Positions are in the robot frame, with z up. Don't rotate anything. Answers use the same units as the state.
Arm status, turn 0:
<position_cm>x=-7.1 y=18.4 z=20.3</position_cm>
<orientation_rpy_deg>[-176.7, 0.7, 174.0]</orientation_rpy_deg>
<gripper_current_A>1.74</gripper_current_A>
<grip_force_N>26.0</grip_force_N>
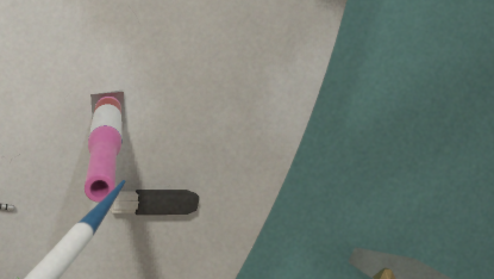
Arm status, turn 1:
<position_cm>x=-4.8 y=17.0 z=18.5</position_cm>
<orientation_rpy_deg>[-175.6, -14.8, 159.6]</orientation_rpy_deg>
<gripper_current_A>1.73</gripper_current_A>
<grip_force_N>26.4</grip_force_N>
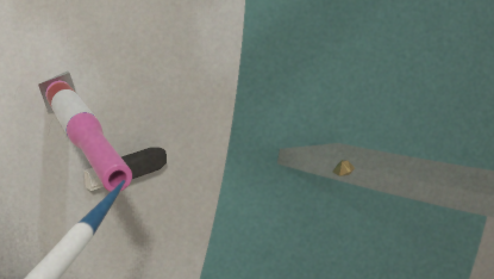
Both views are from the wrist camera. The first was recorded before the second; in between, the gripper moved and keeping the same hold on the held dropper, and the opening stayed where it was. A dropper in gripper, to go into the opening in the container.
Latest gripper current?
1.73 A

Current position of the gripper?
x=-4.8 y=17.0 z=18.5
